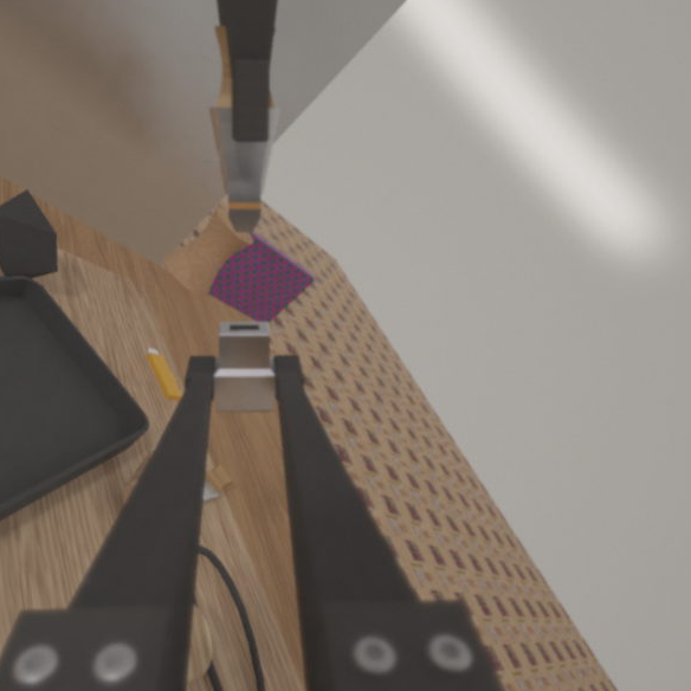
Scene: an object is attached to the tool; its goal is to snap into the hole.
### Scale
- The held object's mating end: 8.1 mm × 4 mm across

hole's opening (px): (244, 327)
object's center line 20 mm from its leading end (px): (244, 148)
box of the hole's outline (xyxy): [229, 324, 259, 330]
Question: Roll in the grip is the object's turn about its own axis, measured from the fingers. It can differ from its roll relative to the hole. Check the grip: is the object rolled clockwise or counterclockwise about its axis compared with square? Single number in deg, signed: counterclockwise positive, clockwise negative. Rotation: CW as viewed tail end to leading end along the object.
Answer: -3
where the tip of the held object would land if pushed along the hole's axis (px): (244, 329)
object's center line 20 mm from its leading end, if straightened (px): (243, 148)
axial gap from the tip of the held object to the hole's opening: 26.8 mm
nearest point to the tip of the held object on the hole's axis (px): (243, 230)
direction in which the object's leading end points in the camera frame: [-0.02, 0.91, 0.41]
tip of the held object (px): (244, 231)
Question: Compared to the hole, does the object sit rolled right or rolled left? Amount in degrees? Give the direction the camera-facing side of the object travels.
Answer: right, 2°
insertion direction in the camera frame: [-0.01, 0.91, 0.40]
